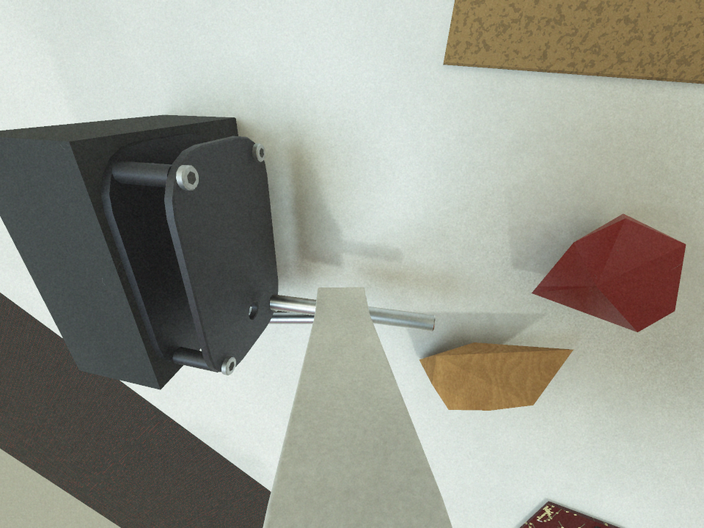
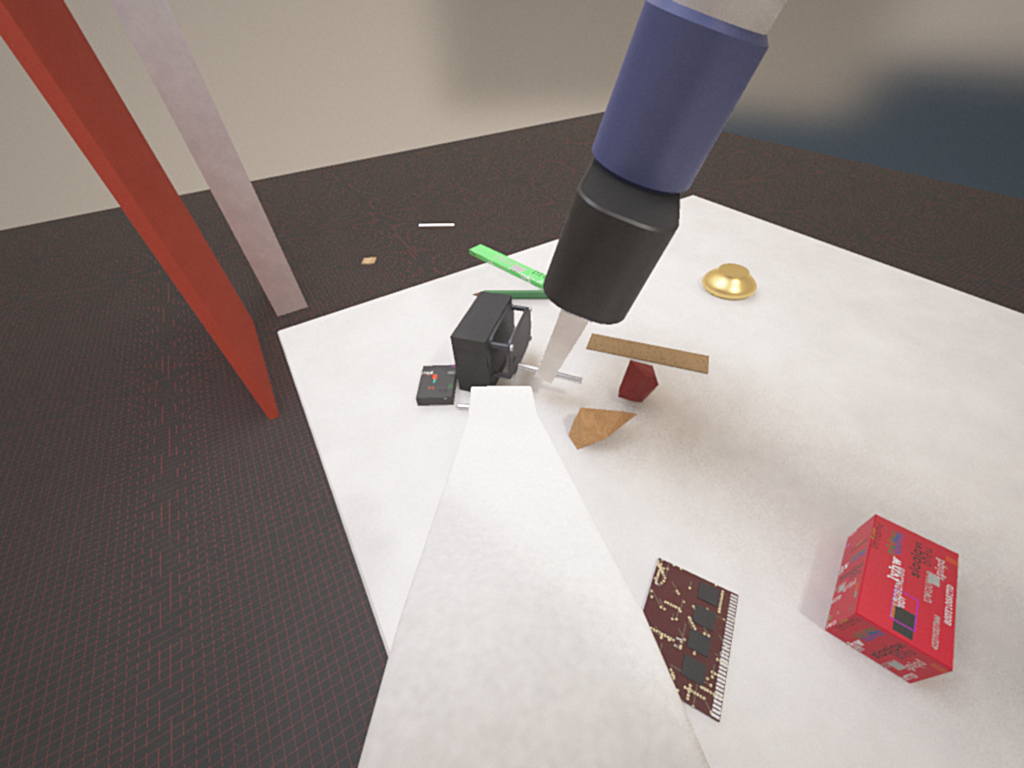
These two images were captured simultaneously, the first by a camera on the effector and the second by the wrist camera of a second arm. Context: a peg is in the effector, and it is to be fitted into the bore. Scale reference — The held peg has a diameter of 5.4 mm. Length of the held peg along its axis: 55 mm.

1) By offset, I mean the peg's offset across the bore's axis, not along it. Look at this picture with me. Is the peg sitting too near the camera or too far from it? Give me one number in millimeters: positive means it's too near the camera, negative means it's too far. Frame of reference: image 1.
-4.9 mm
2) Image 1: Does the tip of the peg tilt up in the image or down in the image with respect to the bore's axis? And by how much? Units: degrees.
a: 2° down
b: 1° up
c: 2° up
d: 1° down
a
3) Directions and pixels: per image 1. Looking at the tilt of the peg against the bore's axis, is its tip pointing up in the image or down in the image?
Down
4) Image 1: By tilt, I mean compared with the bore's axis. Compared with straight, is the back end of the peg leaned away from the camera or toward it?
Away from the camera
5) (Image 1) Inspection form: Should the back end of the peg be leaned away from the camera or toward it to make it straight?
The back end should be leaned 3° toward the camera.
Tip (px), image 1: (271, 301)
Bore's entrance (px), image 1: (253, 310)
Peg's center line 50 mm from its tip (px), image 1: (417, 320)
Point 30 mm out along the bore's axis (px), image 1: (340, 325)
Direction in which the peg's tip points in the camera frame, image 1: [-0.98, -0.11, 0.14]
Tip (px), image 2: (518, 365)
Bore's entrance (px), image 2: (514, 359)
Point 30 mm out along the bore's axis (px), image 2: (548, 365)
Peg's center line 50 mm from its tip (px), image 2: (575, 379)
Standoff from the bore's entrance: 3.5 mm
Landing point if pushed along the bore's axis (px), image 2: (514, 364)
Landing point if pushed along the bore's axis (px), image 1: (262, 300)
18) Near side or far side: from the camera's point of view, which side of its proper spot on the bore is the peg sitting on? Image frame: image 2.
Far side
